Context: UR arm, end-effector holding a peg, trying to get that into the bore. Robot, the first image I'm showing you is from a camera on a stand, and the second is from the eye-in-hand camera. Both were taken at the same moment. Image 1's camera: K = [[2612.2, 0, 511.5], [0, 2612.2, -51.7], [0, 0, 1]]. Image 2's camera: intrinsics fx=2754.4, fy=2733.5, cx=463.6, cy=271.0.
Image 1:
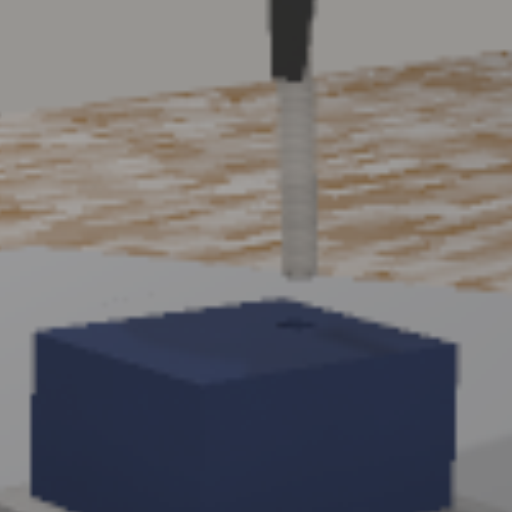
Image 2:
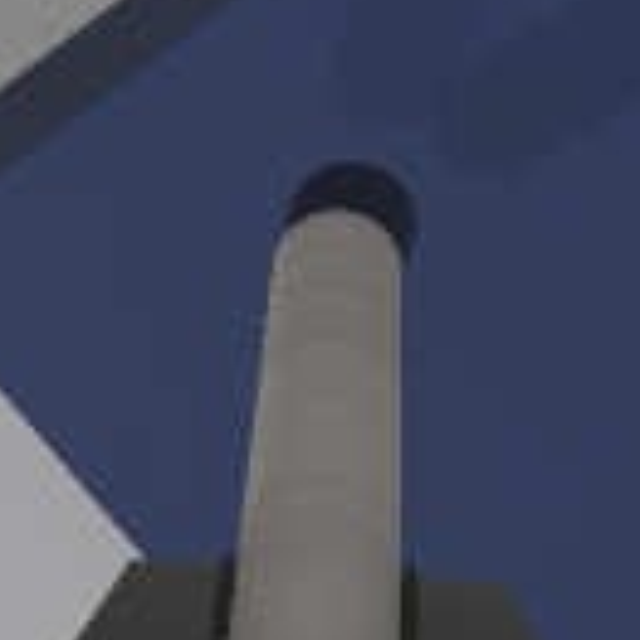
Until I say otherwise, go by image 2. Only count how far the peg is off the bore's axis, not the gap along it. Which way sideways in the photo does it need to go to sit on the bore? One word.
right

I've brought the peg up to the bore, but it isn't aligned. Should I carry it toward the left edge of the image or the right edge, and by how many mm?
The right edge, 1 mm

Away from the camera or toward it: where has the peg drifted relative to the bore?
Toward it

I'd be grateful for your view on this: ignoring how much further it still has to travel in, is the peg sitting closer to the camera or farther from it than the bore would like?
closer

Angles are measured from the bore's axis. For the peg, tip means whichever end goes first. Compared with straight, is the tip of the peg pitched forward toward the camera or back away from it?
The tip is pitched forward toward the camera.

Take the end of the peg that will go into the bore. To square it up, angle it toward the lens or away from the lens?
Away from the lens
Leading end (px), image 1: (300, 277)
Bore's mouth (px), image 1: (296, 324)
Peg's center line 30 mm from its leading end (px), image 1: (296, 133)
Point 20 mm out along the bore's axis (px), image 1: (299, 229)
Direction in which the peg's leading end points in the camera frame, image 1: [0.02, 1.00, 0.06]
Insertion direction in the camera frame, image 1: [-0.04, 1.00, 0.06]
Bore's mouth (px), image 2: (351, 224)
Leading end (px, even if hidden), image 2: (338, 263)
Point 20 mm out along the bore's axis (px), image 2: (345, 331)
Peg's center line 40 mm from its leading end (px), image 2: (317, 584)
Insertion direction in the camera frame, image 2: [-0.02, -0.32, 0.95]
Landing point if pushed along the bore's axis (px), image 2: (341, 214)
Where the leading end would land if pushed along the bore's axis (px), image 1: (299, 324)
